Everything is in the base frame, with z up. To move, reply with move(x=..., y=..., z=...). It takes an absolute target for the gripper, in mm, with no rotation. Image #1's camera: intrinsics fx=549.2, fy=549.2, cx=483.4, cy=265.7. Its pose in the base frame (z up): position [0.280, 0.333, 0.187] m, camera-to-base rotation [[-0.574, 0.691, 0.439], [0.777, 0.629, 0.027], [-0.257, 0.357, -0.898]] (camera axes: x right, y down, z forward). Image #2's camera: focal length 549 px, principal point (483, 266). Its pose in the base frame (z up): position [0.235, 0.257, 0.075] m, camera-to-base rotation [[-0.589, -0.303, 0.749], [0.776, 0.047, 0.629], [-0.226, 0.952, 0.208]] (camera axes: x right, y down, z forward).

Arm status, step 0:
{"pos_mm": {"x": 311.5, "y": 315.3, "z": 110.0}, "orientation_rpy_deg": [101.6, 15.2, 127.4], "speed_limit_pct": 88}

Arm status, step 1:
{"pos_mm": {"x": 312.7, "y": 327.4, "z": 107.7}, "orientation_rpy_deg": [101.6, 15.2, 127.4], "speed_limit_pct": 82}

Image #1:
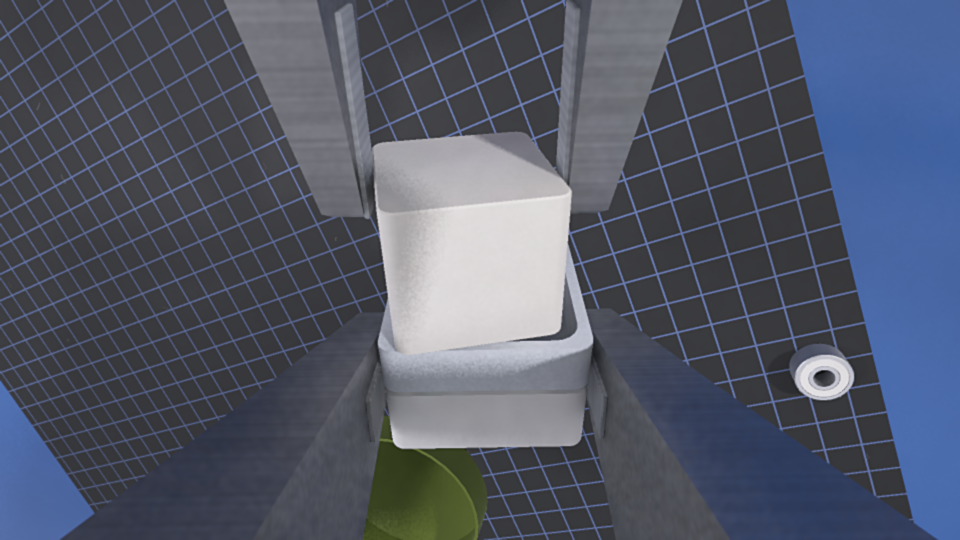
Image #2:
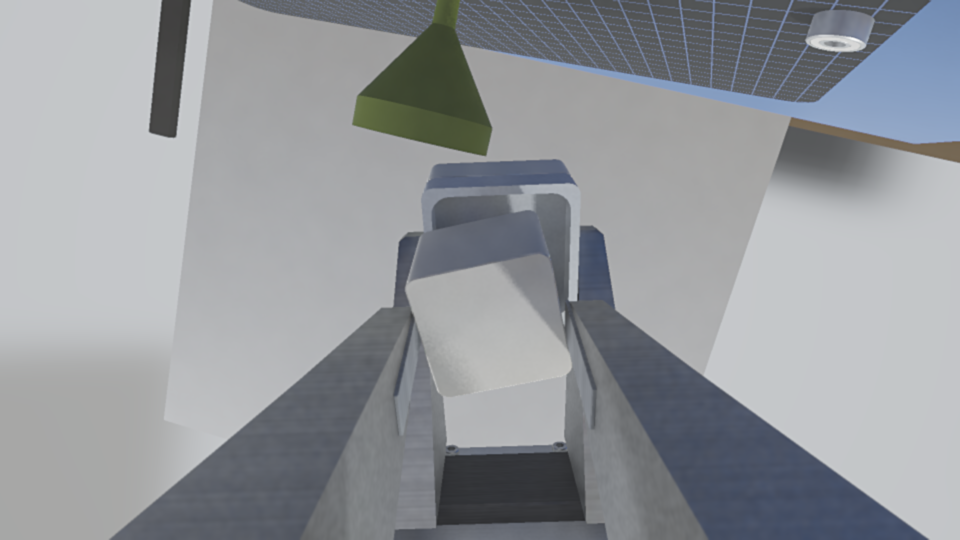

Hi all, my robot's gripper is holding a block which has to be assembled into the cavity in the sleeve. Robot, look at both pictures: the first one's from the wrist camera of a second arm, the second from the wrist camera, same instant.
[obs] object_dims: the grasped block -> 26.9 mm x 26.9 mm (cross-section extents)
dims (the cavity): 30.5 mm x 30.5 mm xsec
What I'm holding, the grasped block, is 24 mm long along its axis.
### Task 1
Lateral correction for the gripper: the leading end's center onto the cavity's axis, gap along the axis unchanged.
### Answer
move(x=310.9, y=328.6, z=103.7)
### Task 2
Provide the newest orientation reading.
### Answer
[101.6, 15.2, 127.4]
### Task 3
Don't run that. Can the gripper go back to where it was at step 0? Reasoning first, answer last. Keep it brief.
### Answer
Now at {"x": 312.7, "y": 327.4, "z": 107.7}
Move by {"x": -1.2, "y": -12.1, "z": 2.3}
x: 312.7 - 1.2 = 311.5
y: 327.4 - 12.1 = 315.3
z: 107.7 + 2.3 = 110.0
Answer: move(x=311.5, y=315.3, z=110.0)
